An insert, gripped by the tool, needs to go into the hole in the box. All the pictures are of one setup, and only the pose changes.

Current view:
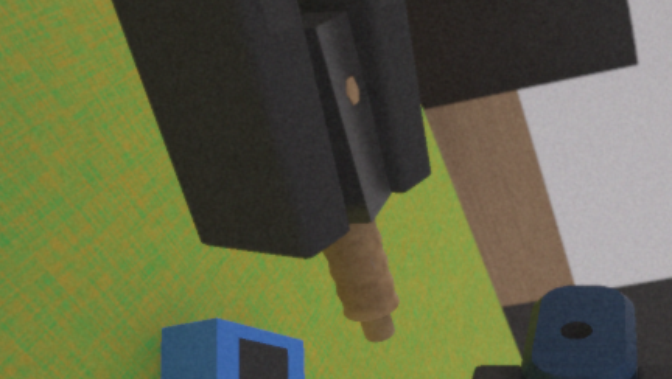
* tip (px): (380, 333)
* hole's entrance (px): (576, 330)

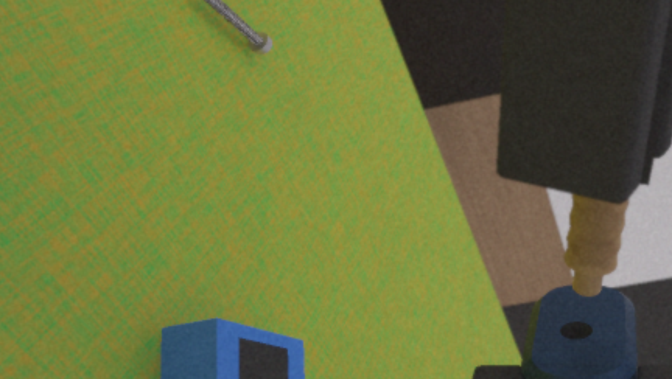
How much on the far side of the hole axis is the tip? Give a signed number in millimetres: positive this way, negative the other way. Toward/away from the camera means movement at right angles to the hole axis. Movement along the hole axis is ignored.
2
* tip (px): (586, 288)
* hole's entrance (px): (576, 330)
